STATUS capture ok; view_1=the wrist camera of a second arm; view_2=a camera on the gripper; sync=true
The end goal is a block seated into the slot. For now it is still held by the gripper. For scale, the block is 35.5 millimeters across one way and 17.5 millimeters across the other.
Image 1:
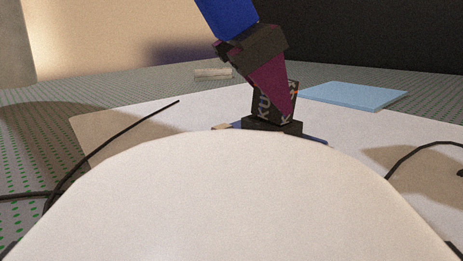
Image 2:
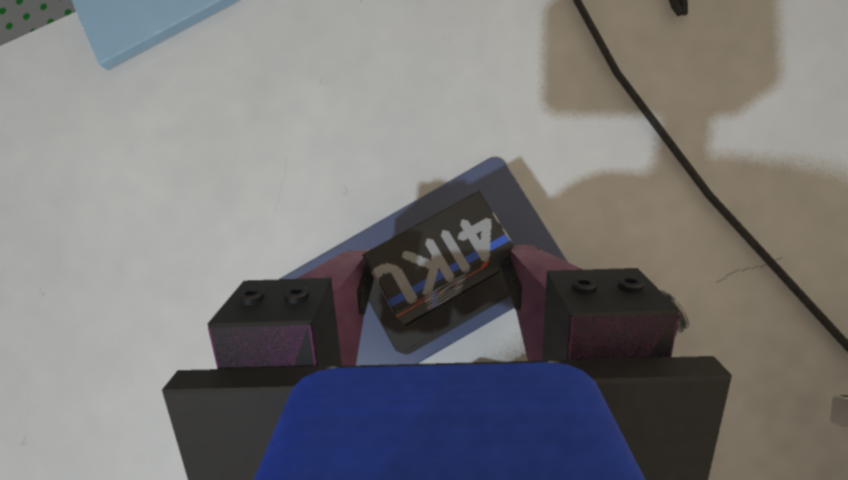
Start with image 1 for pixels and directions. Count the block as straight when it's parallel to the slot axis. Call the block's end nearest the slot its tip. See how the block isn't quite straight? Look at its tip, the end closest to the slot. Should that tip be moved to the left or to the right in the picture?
Right
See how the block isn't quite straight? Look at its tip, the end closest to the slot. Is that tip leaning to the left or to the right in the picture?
Left
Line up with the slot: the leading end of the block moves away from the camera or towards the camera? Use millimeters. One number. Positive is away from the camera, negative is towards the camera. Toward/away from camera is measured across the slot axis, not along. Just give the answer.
0
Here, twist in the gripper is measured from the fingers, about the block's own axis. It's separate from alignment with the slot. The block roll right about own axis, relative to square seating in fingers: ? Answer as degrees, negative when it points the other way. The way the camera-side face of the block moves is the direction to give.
28
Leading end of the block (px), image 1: (270,117)
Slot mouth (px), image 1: (271,119)
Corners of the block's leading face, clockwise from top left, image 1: (251,113), (262,110), (291,121), (280,125)
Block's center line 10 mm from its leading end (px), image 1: (272,107)
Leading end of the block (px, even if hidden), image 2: (438,275)
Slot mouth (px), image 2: (439,275)
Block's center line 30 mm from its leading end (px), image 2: (437,255)
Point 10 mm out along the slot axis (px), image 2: (437,272)
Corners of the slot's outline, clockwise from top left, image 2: (379,278), (472,224), (500,271), (405,326)
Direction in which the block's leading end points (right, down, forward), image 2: [0.03, 0.25, 0.97]
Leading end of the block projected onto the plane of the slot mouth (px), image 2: (438,275)
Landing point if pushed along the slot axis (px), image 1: (270,119)
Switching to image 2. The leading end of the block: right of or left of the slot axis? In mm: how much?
0 mm
